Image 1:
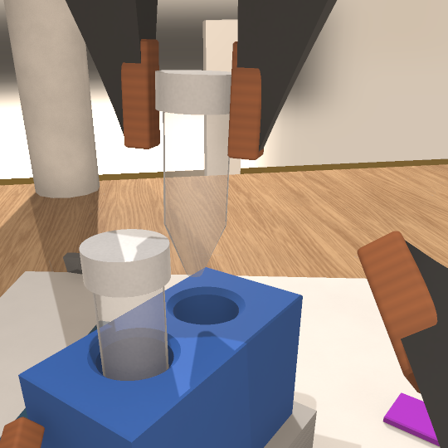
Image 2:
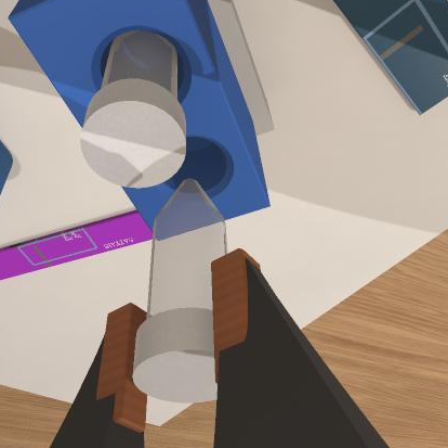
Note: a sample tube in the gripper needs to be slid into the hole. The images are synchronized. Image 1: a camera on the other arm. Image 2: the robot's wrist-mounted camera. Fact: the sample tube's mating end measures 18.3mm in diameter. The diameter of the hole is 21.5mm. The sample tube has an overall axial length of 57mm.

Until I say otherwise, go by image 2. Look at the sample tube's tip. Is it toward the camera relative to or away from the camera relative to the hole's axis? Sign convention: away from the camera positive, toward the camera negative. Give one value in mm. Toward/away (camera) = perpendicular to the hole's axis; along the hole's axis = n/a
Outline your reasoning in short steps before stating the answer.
Image 2: tip at (189, 184), hole at (191, 170)
Image 1: tip at (194, 274), hole at (205, 304)
Let g be the gap along the axis, d the offset away from image 2's camera, and s the offset to the right in image 2
s ≈ -0.7 mm
In image 2 it looks 3.9 mm out along the axis: 0.61 g + 0.79 d = 3.9
In image 1 it looks 9.3 mm out along the axis: 0.88 g + 0.26 d + 0.41 s = 9.3
Solving: g = 12.2 mm, d = -4.5 mm
Answer: -4.5

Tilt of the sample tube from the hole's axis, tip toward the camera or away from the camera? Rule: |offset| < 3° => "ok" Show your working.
If it were straight, the sample tube would be seen about 40° from end-on
It's seen about 41° from end-on
Its rear end leans 41 - 40 = 1° away from the camera, so its tip points toward the camera
Answer: ok

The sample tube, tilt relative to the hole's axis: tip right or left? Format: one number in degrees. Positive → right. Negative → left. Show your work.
Tip at (189, 184)
50 mm back along its center line: (189, 347)
If it were straight, that would be at (194, 343)
The difference has a component of 4.9 px left
At about 4.94 px/mm, that's 4.9 / 4.94 = 1.0 mm
Its rear end leans asin(1.0 / 50) = 1° that way, so its tip points right
Answer: 1
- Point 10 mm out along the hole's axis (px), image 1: (205, 276)
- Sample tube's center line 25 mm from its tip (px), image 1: (195, 194)
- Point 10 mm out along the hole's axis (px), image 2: (192, 192)
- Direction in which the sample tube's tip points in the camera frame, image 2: [-0.03, -0.71, 0.70]
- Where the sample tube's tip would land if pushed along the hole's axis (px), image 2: (189, 158)
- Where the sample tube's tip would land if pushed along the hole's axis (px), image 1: (194, 309)

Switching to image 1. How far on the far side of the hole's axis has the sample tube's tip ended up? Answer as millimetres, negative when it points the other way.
-3.0

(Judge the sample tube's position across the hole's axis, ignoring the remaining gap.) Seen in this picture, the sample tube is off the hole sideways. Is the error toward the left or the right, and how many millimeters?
Toward the left, 3.5 mm
